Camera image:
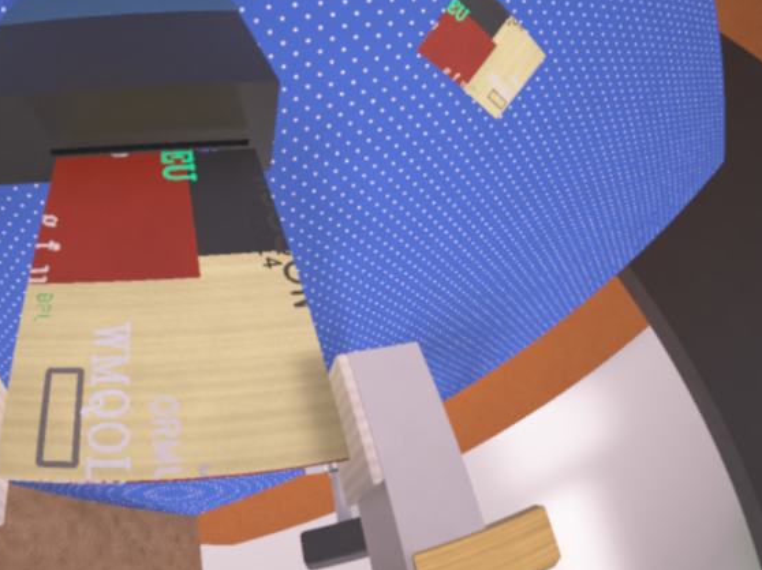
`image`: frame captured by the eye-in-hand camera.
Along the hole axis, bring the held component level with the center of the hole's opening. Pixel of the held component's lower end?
(155, 146)
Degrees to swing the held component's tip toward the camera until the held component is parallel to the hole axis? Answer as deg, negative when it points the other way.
1
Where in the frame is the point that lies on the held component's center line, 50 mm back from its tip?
(163, 298)
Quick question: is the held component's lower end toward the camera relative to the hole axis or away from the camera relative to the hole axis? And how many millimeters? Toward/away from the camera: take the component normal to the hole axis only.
0 mm
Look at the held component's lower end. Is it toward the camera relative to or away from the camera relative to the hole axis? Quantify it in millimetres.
0 mm
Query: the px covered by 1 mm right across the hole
3.6
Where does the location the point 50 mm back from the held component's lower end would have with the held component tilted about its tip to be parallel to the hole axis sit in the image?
(164, 300)
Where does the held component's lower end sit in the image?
(155, 153)
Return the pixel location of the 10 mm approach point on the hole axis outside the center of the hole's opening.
(150, 167)
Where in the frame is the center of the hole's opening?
(149, 146)
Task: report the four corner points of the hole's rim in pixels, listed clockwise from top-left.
(50, 149), (248, 139), (247, 145), (52, 155)
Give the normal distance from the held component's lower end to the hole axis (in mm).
2 mm
